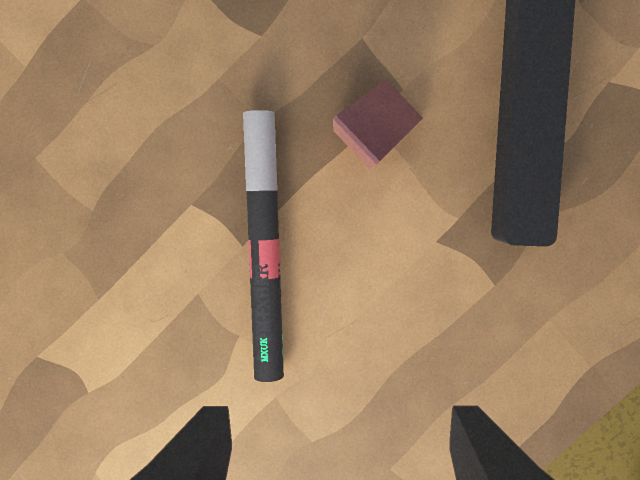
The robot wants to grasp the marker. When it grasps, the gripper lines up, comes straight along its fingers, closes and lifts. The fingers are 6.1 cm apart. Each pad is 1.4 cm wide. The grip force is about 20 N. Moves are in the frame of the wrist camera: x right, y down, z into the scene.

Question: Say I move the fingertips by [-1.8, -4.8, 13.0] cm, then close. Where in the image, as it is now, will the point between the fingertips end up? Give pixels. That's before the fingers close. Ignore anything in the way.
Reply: [297, 245]

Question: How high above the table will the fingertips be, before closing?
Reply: 0.7 cm

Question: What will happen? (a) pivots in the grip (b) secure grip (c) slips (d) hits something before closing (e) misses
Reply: b

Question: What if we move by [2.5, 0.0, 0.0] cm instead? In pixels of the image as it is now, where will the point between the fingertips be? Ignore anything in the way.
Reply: [428, 425]

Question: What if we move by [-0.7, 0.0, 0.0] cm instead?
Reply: [314, 425]

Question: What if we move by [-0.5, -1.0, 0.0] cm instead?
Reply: [320, 389]
